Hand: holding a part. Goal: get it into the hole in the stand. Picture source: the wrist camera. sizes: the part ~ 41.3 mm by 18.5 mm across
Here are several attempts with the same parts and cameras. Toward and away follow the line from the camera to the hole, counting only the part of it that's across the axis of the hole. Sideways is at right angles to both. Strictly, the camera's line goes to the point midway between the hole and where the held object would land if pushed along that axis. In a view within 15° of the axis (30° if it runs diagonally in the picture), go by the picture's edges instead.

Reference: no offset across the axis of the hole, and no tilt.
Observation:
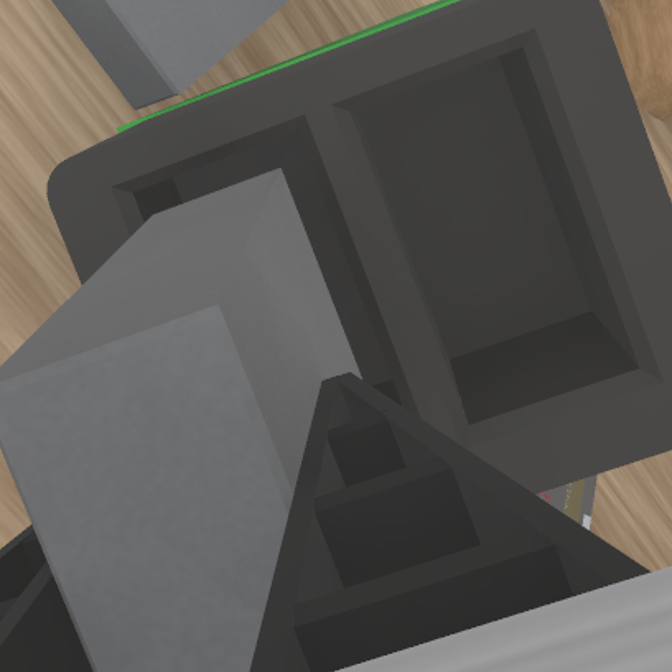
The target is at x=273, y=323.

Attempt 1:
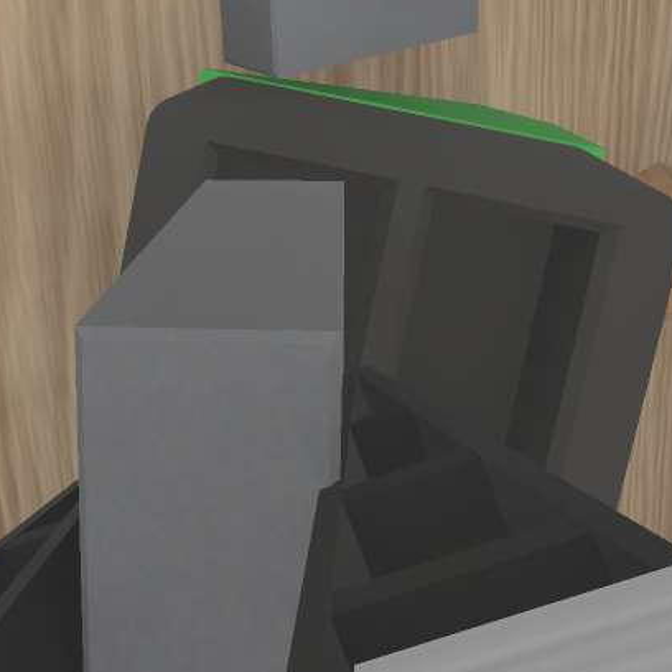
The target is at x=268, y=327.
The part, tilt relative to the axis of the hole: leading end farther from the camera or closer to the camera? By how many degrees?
0 degrees
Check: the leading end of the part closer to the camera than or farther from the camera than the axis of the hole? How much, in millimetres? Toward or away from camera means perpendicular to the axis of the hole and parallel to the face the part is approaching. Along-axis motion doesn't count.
closer, 4.3 mm
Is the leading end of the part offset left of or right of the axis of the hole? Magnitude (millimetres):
right, 1.0 mm
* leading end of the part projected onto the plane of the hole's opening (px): x=282, y=301

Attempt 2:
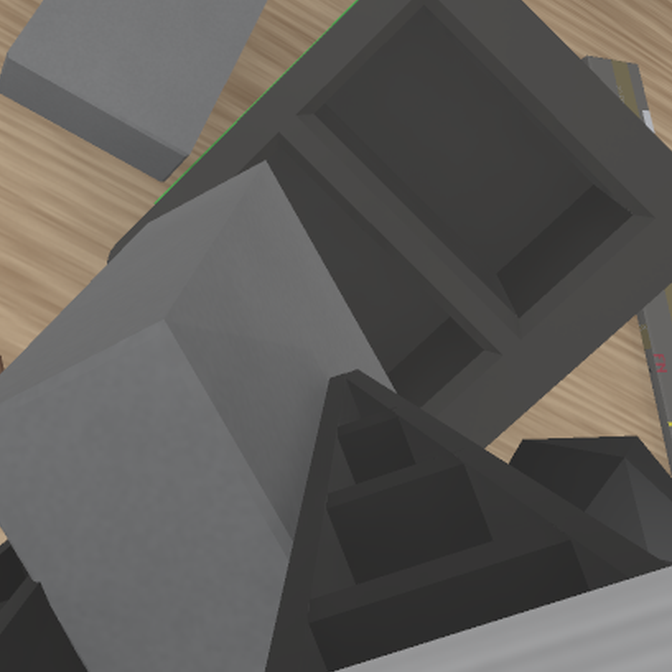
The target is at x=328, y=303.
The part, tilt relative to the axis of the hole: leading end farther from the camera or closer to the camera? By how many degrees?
closer, 1 degree
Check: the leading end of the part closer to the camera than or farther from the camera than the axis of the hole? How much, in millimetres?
closer, 5.0 mm
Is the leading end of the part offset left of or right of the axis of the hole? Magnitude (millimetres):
left, 6.4 mm
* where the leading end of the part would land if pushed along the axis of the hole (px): x=295, y=267

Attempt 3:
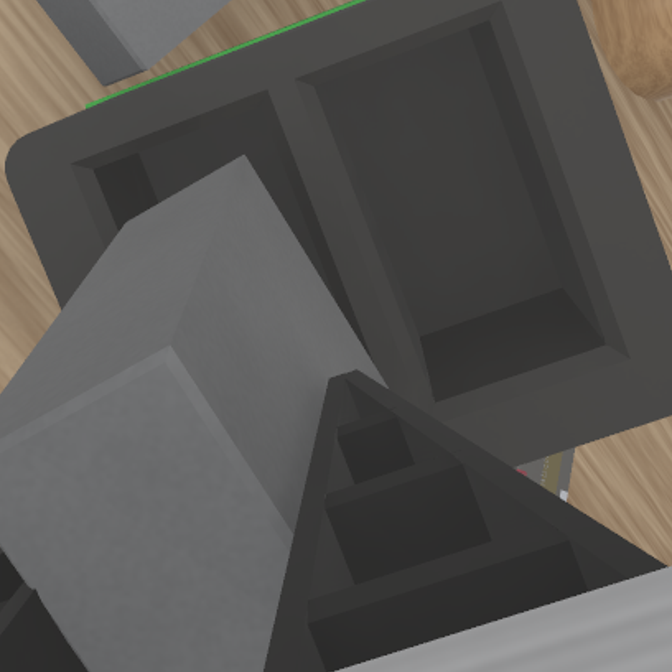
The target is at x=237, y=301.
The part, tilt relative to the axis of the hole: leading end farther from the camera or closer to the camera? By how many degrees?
closer, 3 degrees
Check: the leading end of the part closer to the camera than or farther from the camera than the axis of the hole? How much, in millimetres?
farther, 0.1 mm
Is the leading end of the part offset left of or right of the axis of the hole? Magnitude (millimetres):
right, 4.2 mm
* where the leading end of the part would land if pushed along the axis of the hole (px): x=266, y=310

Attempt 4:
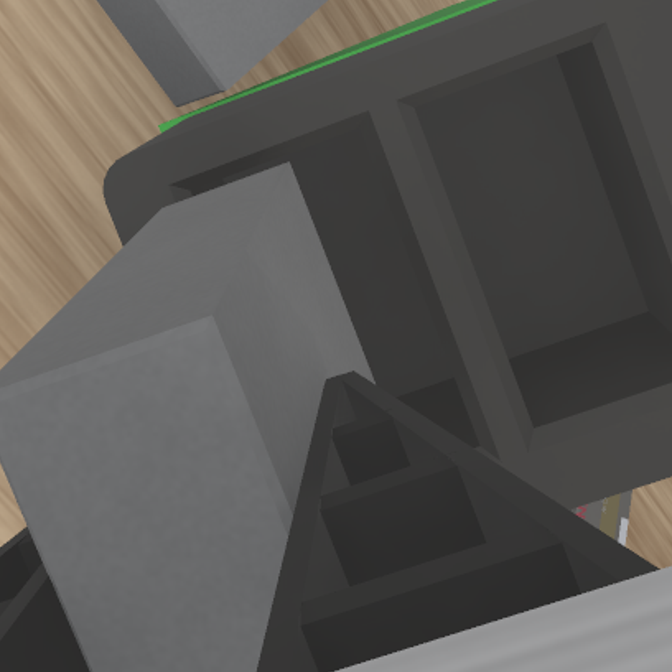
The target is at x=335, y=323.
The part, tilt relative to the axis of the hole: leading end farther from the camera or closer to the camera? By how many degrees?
closer, 2 degrees
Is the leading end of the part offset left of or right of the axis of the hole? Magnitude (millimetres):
left, 7.4 mm
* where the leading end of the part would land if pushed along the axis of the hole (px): x=281, y=321

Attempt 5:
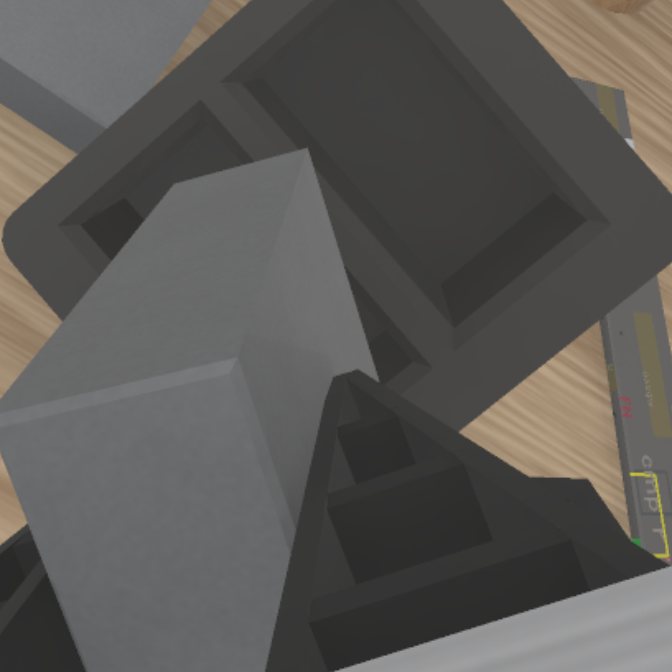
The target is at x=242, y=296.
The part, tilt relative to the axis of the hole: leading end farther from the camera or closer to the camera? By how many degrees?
closer, 7 degrees
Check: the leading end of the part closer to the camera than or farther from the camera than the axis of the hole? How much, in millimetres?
closer, 4.3 mm
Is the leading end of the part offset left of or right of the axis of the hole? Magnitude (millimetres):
right, 6.3 mm
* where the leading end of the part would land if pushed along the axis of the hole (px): x=292, y=287

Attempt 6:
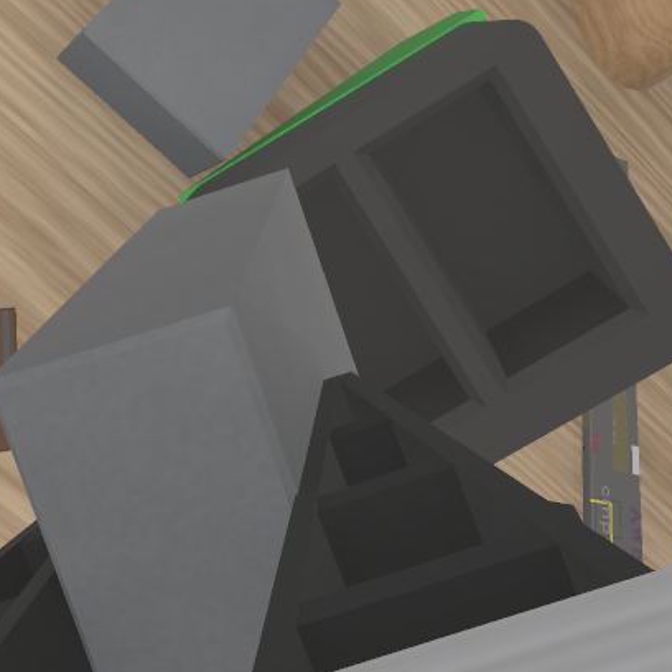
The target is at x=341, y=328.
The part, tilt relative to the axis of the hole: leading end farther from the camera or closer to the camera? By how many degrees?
closer, 1 degree
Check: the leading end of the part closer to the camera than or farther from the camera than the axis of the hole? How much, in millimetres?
closer, 11.4 mm
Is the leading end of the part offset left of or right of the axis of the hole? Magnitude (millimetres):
left, 10.7 mm
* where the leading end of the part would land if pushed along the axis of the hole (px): x=287, y=260

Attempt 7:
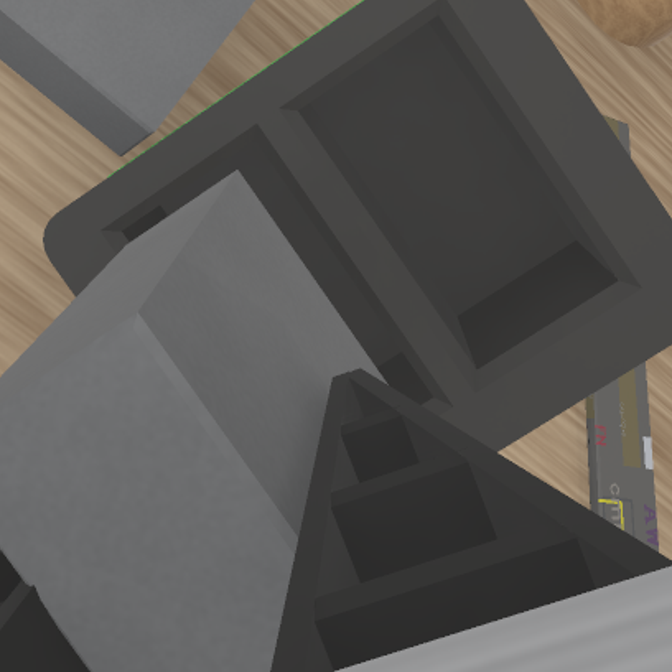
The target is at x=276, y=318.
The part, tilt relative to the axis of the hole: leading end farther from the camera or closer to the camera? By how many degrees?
0 degrees
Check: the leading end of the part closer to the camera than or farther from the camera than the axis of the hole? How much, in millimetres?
closer, 2.5 mm
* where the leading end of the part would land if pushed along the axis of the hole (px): x=276, y=301
